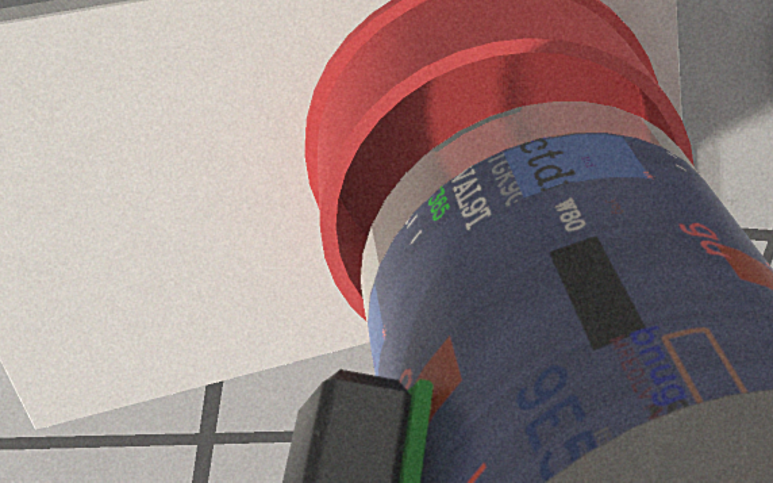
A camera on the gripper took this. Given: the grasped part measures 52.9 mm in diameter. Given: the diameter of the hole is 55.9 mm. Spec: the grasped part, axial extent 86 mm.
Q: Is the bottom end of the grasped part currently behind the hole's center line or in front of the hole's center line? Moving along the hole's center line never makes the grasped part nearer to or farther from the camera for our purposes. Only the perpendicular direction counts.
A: Behind
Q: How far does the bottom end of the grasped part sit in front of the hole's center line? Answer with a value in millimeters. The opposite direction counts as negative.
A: -1.3
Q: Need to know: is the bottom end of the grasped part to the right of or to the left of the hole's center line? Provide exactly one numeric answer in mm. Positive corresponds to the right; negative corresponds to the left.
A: 0.9
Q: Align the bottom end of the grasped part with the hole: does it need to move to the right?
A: No
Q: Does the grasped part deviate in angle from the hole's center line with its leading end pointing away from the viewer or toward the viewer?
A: Toward
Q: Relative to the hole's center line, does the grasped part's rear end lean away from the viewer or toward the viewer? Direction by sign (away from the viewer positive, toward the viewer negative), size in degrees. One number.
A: 2
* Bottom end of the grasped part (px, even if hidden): [538, 248]
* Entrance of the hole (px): [518, 211]
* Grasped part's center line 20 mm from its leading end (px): [577, 335]
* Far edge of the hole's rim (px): [564, 333]
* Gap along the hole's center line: 9.2 mm
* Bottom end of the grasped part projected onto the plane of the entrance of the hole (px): [526, 215]
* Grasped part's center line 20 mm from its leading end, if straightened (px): [571, 335]
